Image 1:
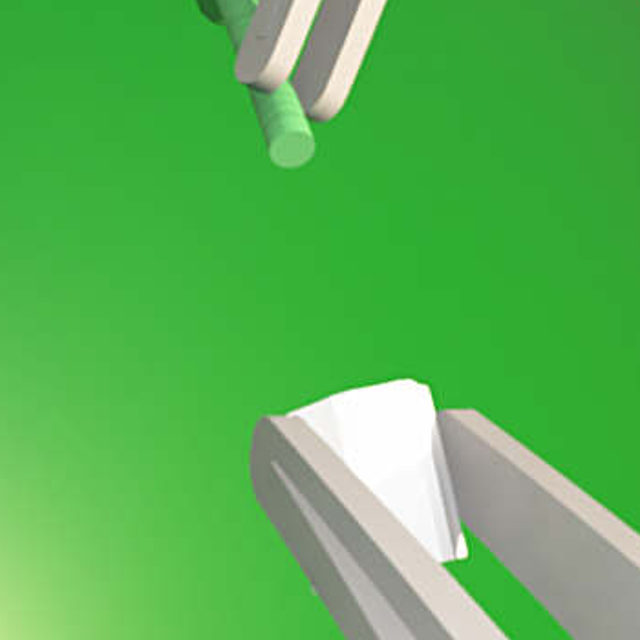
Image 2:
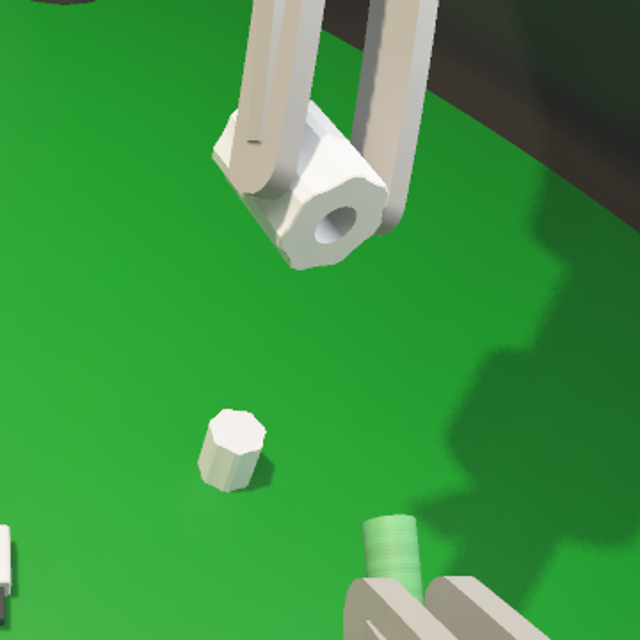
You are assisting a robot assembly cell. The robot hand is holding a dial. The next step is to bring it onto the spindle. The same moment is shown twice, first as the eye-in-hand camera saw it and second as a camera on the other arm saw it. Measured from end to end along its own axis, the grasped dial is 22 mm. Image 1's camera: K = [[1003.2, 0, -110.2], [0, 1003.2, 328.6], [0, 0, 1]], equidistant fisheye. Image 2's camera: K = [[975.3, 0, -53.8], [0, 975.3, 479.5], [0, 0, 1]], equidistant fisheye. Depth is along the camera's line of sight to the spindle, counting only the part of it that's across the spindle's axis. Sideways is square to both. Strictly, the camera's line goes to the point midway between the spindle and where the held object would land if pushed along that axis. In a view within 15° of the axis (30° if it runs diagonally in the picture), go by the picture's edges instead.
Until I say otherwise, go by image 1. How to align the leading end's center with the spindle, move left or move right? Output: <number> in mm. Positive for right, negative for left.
2.7
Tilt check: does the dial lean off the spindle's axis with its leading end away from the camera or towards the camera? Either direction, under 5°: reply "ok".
Towards
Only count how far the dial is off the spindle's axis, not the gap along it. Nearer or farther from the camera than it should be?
farther
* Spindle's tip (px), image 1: (292, 149)
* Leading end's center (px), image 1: (350, 406)
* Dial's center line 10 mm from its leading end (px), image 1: (368, 482)
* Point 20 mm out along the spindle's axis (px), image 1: (322, 237)
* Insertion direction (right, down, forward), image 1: [0.07, -0.75, 0.66]
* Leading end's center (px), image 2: (335, 225)
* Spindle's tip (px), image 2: (388, 521)
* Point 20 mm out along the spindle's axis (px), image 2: (371, 383)
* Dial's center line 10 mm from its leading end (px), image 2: (303, 183)
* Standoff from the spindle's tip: 47.8 mm
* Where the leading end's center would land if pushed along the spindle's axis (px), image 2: (378, 527)
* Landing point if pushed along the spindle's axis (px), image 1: (280, 163)
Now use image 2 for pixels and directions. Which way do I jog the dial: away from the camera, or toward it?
toward
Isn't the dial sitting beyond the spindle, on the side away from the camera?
Yes
